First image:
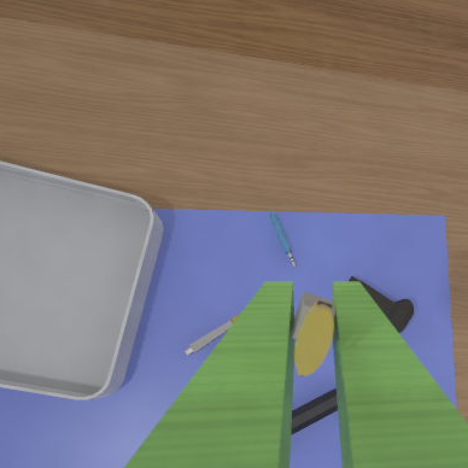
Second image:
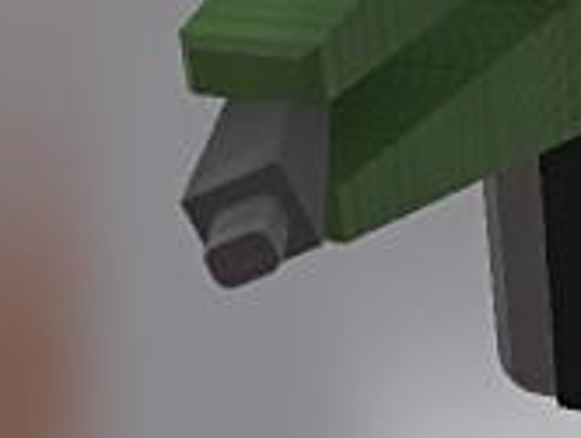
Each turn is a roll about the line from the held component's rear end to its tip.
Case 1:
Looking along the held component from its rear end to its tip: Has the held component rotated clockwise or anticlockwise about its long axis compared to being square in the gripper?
clockwise

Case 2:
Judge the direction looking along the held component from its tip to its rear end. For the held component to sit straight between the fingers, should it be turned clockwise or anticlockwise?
clockwise
